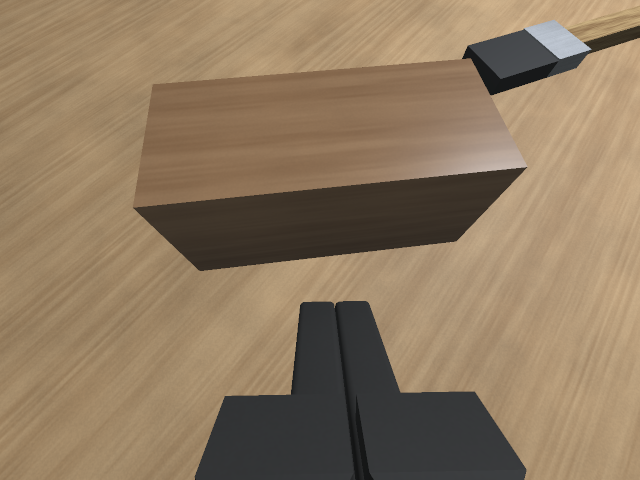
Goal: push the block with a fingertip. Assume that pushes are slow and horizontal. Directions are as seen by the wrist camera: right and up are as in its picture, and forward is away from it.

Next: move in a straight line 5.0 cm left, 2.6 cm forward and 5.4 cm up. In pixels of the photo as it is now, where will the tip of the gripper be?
(215, 177)

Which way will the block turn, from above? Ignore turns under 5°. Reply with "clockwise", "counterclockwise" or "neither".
clockwise

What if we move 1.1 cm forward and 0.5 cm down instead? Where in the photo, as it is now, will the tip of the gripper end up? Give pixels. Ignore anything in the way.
(333, 324)

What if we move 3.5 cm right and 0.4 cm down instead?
(436, 329)

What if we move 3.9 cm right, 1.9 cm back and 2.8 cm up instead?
(474, 236)

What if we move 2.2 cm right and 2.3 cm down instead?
(399, 386)

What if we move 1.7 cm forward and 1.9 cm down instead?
(332, 354)

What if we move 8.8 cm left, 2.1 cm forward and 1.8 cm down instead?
(120, 348)
